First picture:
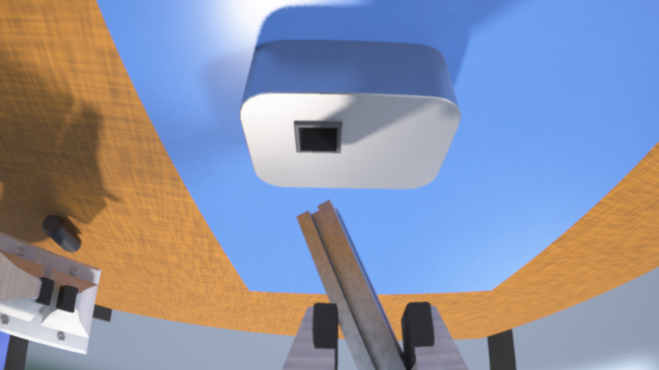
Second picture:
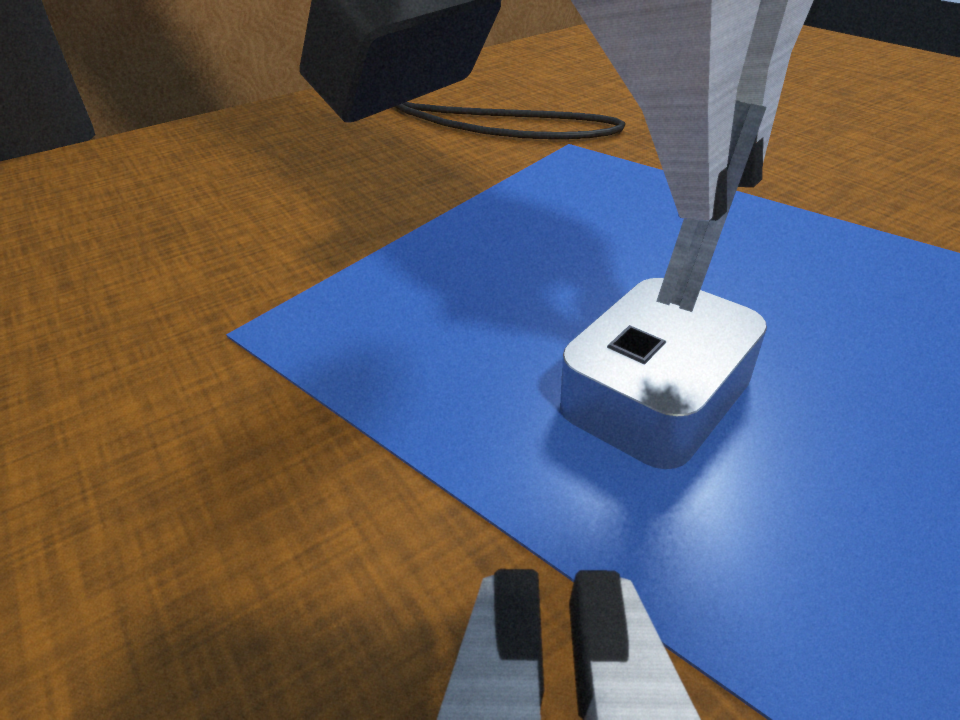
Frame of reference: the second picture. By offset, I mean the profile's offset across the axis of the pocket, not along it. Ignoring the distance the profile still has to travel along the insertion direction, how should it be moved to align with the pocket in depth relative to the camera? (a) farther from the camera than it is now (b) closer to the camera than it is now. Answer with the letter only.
a

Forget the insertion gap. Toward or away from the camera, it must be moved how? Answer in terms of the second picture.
Away from the camera

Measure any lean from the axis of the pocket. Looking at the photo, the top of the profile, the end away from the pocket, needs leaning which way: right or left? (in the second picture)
left

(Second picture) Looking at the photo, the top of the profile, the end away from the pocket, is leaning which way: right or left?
right

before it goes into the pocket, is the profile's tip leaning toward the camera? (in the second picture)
yes

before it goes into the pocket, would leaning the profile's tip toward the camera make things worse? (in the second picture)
yes

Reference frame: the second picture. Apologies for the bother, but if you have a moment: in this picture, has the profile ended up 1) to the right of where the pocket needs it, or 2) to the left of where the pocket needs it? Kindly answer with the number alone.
1

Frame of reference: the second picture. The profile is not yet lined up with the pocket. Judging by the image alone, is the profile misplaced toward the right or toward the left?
Toward the right
